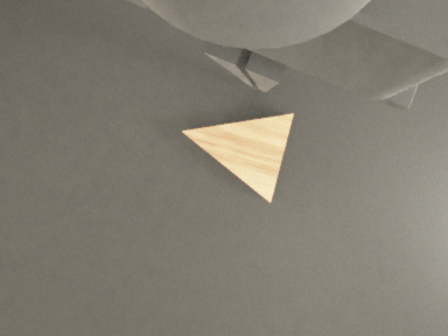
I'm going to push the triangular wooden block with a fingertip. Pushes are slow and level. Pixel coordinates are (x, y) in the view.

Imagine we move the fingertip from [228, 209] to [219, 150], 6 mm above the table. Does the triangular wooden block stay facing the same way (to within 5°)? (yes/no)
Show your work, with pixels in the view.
In the view, it goes mostly up.
The center of mass is at [249, 149].
The push's line passes left of the center of mass.
Pushing up, left of the center of mass, turns it clockwise.
Answer: no
